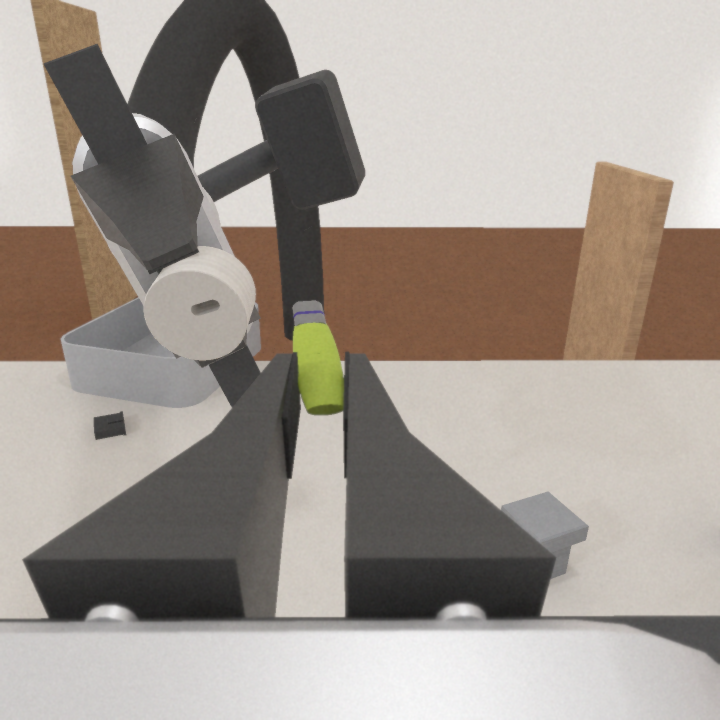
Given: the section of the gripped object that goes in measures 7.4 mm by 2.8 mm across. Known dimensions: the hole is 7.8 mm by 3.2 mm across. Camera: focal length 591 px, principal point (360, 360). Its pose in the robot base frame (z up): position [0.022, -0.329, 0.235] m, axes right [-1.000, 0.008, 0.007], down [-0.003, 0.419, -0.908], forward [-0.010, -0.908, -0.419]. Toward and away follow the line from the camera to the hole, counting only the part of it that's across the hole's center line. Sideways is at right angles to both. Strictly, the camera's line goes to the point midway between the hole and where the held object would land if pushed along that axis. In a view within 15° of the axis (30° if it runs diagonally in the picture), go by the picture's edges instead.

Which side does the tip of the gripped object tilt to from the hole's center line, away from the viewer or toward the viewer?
away
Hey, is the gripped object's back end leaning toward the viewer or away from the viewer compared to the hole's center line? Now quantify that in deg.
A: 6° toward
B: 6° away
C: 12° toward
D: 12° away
A
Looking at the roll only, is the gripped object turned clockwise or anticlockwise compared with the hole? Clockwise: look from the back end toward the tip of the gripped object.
clockwise
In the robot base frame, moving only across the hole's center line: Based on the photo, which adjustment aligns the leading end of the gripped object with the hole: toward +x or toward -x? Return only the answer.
+x
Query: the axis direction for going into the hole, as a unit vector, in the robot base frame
[0.00, -0.99, 0.13]
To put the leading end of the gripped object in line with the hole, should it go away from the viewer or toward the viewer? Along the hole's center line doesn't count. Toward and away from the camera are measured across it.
away
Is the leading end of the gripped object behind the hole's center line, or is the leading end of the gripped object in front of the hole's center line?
in front
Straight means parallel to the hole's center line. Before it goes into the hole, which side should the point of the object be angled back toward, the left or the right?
It should be angled back toward the right.
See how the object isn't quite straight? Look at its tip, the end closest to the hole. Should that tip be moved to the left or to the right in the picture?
Right
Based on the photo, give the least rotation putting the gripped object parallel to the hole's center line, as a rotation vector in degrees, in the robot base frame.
[-3, -1, -8]
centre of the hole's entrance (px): (205, 307)
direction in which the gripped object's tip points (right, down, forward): [-0.15, -0.48, 0.86]
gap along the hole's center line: 2.0 mm
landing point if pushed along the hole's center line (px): (307, 301)
